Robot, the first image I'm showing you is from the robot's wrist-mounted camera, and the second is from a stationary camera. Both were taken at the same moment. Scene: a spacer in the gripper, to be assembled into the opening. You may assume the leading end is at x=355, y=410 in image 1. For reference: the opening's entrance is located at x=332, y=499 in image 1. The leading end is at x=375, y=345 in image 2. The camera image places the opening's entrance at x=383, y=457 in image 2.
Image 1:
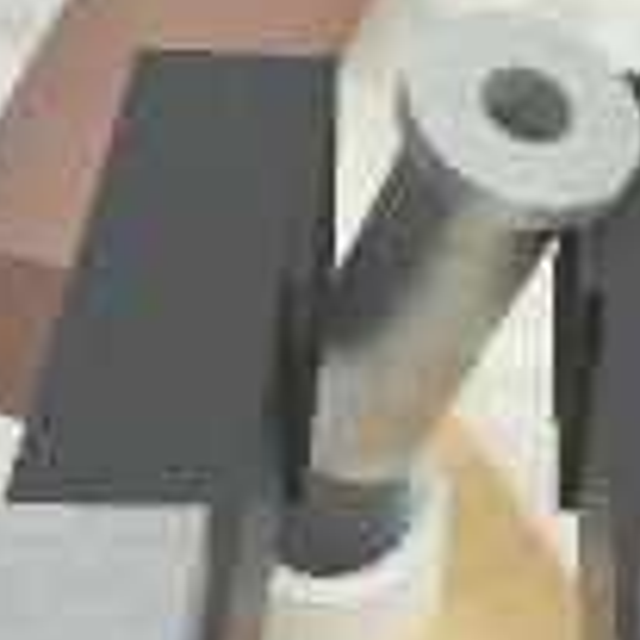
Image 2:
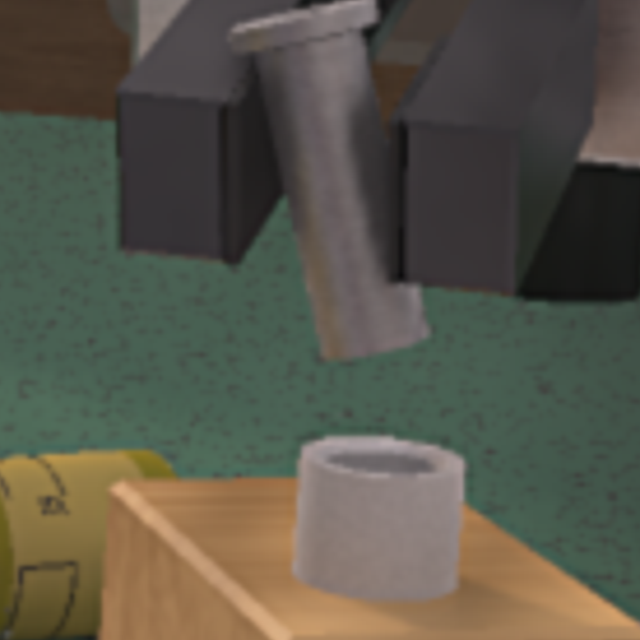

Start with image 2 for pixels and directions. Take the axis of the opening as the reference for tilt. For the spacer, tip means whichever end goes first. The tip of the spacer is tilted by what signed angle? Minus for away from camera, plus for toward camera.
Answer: +2.8°
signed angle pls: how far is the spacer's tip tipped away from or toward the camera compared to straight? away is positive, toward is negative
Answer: -2.8°
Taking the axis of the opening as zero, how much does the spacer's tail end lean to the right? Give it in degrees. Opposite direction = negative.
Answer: -16.5
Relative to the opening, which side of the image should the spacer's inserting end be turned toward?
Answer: Left
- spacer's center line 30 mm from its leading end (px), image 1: x=527, y=105
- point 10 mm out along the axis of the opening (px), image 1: x=332, y=413
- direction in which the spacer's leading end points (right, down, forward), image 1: [-0.41, 0.67, 0.62]
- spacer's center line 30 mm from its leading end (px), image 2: x=301, y=14
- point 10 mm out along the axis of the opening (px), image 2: x=391, y=347
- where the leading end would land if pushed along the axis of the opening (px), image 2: x=367, y=456
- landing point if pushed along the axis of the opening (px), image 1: x=354, y=496
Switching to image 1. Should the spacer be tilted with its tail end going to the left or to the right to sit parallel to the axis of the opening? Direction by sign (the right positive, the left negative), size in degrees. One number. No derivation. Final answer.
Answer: -16.7
